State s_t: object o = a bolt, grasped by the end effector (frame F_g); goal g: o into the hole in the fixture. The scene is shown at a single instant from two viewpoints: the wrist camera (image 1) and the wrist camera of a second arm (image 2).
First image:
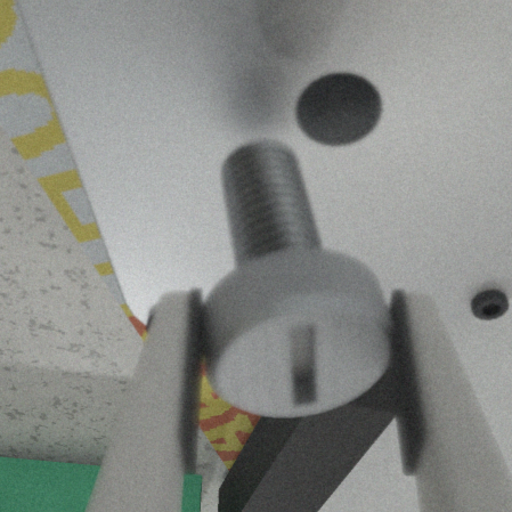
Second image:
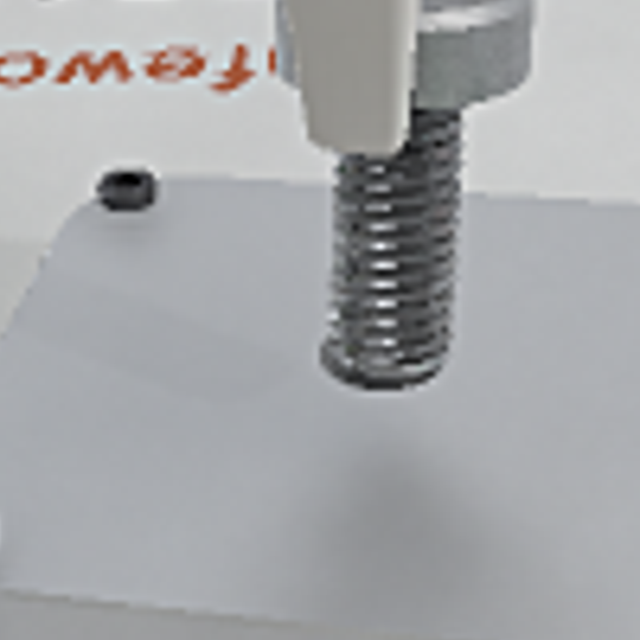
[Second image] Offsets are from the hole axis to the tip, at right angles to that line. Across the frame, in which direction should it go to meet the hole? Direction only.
left

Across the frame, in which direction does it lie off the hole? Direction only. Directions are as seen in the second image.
right

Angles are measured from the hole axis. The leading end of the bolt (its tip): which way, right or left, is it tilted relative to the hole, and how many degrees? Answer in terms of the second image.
Left, 2°

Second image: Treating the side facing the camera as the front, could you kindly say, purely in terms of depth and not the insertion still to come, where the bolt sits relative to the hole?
In front of it

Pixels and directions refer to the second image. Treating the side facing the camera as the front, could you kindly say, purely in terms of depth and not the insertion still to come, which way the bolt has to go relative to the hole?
Toward the back

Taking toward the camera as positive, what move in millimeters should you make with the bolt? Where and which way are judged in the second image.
-10.5 mm

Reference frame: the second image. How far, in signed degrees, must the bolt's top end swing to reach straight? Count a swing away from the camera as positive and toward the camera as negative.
-8°

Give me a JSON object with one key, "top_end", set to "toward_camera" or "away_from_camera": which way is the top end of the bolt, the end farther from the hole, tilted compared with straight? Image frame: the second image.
{"top_end": "away_from_camera"}

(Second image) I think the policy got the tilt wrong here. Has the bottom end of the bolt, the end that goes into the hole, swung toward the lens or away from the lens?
toward
